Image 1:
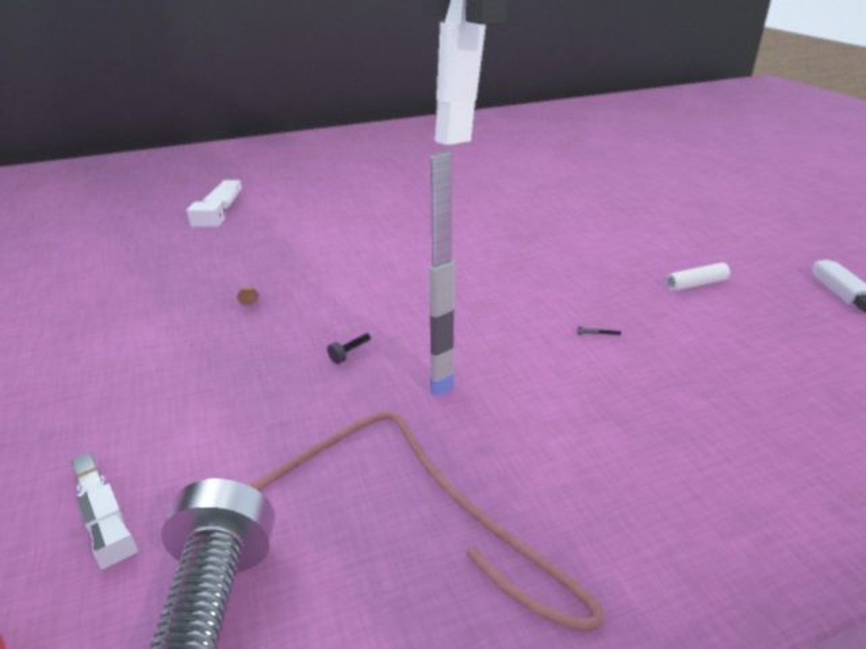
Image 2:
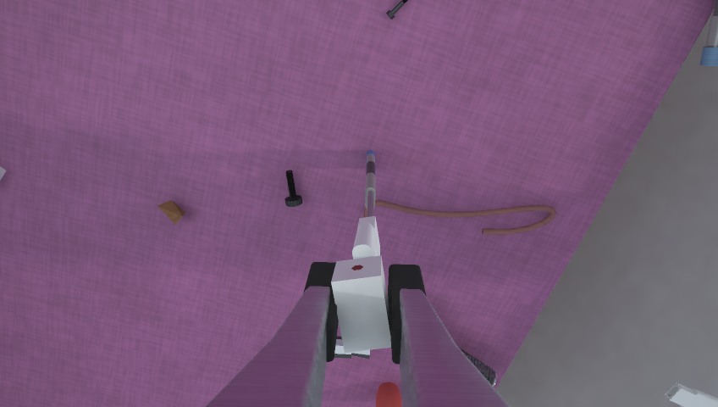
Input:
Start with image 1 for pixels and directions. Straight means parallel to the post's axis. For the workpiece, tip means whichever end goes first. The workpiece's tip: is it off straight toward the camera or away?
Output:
Toward, by 6.1°.
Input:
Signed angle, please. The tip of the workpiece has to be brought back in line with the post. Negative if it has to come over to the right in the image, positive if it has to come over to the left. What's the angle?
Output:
-5.0°
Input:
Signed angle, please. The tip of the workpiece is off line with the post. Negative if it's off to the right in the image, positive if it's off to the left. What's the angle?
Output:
5.0°
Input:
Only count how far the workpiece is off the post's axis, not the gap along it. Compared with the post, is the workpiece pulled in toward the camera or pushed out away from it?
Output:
Pushed out
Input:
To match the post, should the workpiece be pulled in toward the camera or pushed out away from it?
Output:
Pulled in
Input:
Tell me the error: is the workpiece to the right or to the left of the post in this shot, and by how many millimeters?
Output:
To the right, 5 millimeters
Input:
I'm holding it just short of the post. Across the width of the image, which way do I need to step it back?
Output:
To the left.
